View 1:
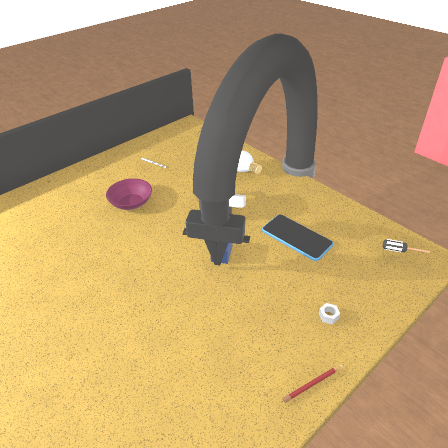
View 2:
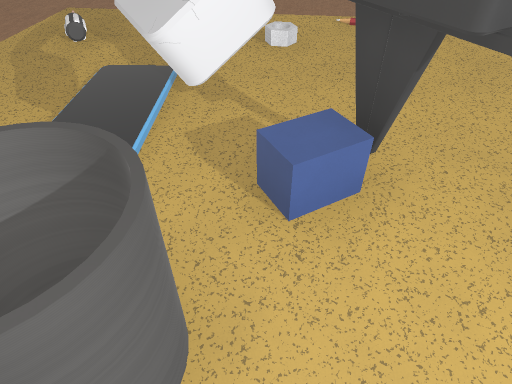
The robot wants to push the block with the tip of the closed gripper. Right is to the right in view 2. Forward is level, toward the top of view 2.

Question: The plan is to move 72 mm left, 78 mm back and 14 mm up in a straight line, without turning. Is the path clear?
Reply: No.
